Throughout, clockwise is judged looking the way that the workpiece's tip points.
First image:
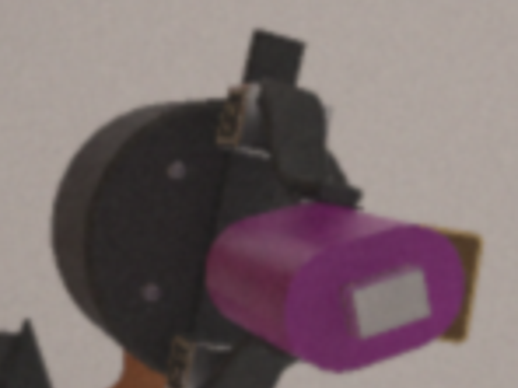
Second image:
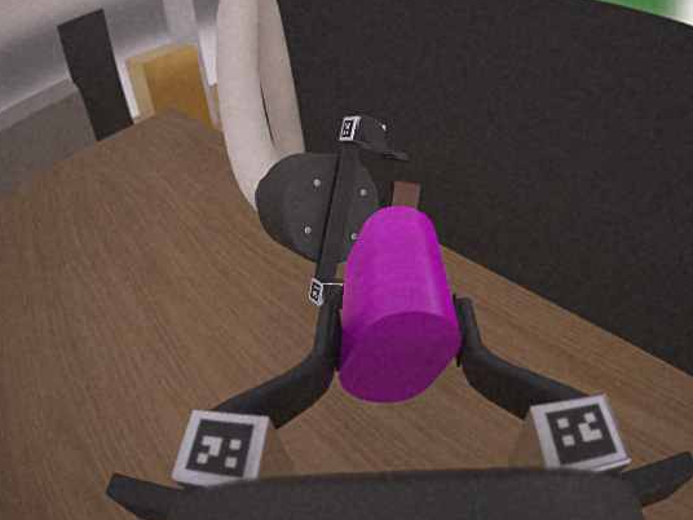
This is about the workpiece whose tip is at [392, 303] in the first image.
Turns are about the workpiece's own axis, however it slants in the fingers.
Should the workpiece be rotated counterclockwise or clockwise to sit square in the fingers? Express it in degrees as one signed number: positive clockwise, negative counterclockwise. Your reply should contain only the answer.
-26
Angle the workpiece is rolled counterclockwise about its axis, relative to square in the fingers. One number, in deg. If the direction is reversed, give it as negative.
-26
